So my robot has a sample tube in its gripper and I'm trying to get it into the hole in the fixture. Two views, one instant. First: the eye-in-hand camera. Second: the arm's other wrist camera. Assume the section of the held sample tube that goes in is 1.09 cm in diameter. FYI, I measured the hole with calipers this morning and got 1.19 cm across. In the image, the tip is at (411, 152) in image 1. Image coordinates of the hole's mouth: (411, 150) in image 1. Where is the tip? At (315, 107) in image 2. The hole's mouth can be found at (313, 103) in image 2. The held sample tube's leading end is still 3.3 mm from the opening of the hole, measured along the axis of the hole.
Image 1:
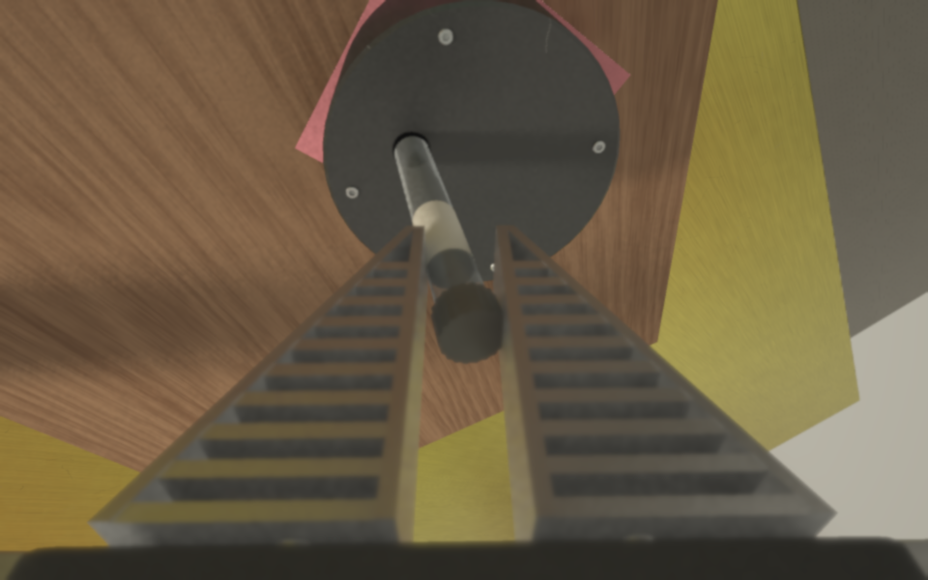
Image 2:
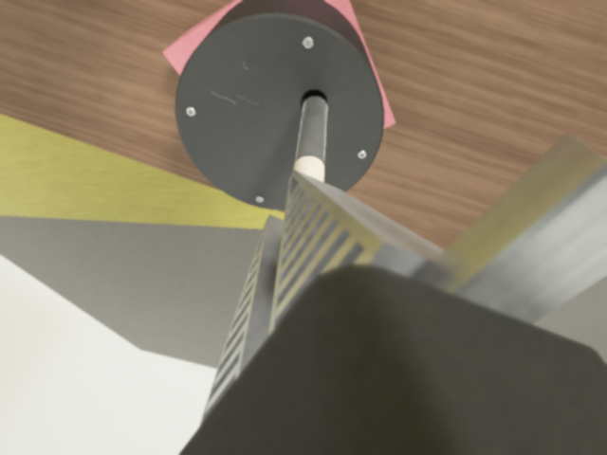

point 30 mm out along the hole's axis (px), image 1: (413, 194)
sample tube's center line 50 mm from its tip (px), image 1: (439, 236)
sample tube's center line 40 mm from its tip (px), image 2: (309, 164)
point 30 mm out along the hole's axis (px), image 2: (314, 135)
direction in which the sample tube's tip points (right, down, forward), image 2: [0.07, -0.76, 0.65]
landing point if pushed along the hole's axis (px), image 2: (315, 103)
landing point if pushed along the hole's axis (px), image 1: (411, 147)
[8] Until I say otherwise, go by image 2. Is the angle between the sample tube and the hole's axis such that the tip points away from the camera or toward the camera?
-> toward
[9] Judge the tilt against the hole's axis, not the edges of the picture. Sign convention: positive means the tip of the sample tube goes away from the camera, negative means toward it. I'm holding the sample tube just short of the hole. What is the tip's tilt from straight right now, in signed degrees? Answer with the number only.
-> -6
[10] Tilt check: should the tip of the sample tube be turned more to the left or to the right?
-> left
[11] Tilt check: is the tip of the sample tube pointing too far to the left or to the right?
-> right
